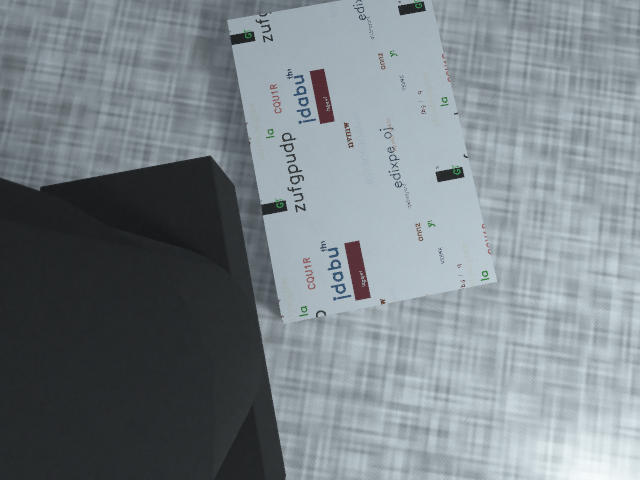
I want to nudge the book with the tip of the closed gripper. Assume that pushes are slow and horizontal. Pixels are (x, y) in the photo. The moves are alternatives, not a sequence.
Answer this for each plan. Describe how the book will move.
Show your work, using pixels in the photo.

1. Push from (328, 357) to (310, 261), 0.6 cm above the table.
Center of mass: (356, 152)
Looking along the push, its line passes 4.6 cm left of the center of mass.
Pushing on the left turns it clockwise.
Answer: It slides, and turns clockwise by about 5° (seen from above).

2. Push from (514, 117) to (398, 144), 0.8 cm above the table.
Center of mass: (356, 152)
The line of the push goes through the center of mass.
That leaves almost no lever to turn it.
Answer: It slides along with almost no turn.

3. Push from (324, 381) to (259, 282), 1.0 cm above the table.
Center of mass: (356, 152)
Looking along the push, its line passes 10.5 cm left of the center of mass.
Pushing on the left turns it clockwise.
Answer: It slides, and turns clockwise by about 10° (seen from above).
